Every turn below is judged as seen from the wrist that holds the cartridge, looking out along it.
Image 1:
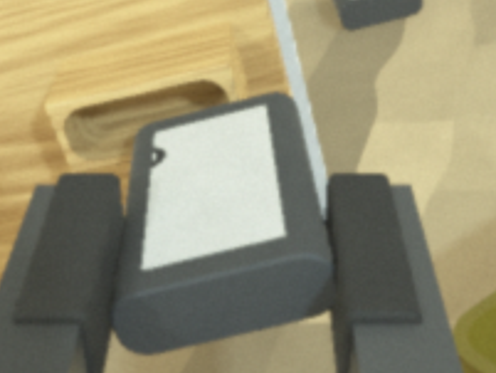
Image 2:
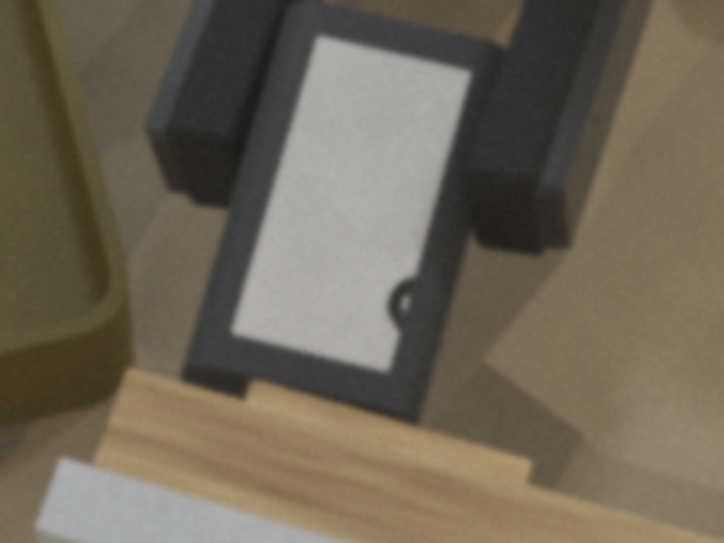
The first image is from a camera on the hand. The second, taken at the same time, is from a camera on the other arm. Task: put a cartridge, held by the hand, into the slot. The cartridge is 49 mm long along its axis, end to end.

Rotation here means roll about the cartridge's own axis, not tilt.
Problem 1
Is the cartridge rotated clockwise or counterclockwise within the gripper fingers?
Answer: counterclockwise
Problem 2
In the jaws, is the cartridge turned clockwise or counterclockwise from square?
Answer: counterclockwise
